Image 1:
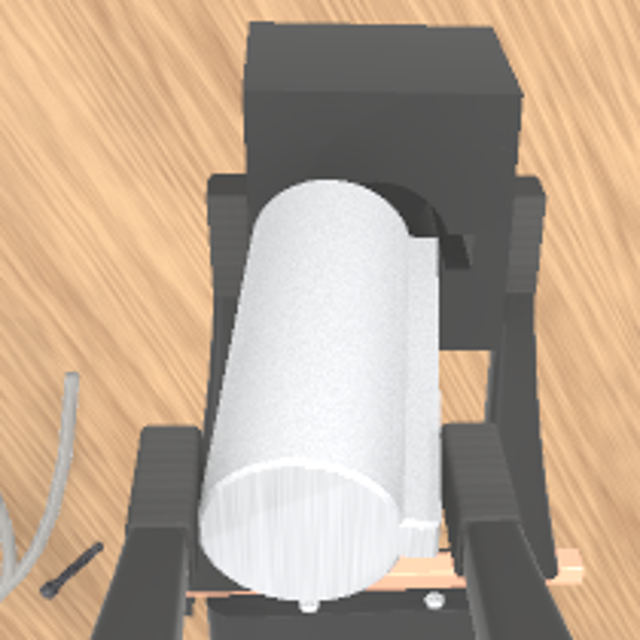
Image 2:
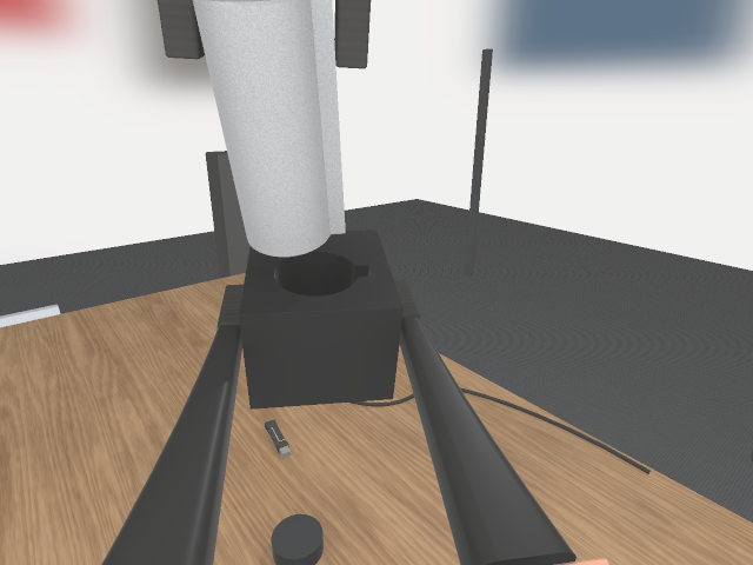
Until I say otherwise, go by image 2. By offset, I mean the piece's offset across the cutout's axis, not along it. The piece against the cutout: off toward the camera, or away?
away
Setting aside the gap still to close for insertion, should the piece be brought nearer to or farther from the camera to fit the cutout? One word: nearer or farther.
nearer
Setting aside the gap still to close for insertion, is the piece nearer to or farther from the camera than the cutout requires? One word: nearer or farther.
farther
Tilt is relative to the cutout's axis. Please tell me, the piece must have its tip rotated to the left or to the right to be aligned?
To the left.
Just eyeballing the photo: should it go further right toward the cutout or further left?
It should go further right.
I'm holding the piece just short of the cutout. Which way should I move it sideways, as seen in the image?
Right.
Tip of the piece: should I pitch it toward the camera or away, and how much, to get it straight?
Toward, 7°
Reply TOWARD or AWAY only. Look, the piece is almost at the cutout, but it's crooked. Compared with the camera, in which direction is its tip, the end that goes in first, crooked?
AWAY
